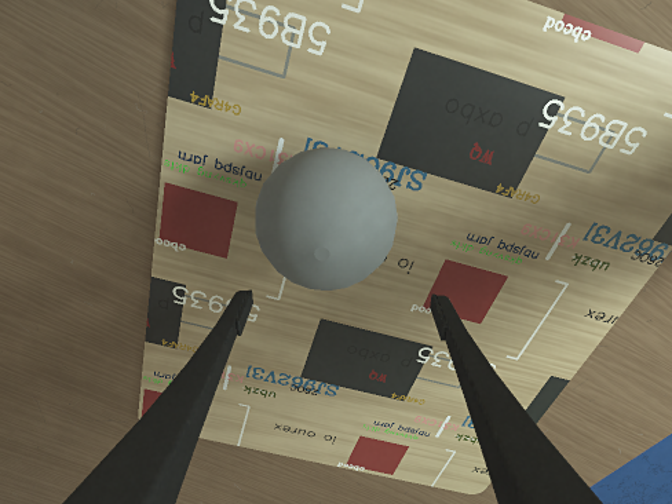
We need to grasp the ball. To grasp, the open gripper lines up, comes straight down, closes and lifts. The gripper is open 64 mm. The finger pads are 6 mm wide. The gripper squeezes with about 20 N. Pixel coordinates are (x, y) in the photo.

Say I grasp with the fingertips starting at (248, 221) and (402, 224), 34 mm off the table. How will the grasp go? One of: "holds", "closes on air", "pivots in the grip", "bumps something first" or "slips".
holds
